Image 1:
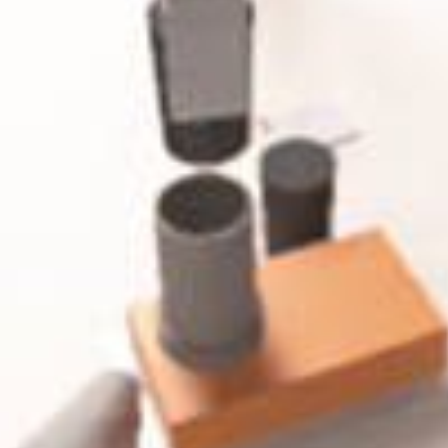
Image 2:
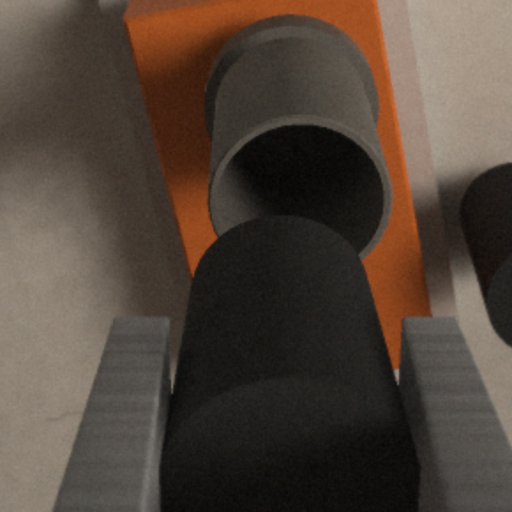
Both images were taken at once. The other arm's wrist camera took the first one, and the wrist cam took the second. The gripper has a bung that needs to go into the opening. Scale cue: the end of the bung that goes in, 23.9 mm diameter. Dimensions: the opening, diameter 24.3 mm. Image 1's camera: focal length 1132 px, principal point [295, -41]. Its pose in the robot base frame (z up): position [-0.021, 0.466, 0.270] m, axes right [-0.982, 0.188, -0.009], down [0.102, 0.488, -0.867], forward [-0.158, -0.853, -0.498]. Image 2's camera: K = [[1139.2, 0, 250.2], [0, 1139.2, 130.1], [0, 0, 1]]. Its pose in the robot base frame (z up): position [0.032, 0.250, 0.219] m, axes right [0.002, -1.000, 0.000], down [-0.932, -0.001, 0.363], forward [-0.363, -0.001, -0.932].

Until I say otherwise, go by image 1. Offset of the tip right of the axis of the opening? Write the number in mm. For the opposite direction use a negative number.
2.1
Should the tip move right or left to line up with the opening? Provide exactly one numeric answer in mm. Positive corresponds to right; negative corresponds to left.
-2.1
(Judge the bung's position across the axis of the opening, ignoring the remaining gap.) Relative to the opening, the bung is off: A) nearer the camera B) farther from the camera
A
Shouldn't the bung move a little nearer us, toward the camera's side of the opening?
No
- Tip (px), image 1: [207, 138]
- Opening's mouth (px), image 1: [203, 203]
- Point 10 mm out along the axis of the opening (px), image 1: [201, 173]
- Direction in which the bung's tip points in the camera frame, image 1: [0.01, 0.87, 0.50]
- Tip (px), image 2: [280, 295]
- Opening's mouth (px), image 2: [300, 202]
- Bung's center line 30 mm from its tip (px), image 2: [287, 443]
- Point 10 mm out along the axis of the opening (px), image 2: [303, 233]
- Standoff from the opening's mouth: 23.9 mm
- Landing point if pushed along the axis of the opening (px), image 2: [276, 213]
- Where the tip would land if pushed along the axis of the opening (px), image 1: [211, 211]
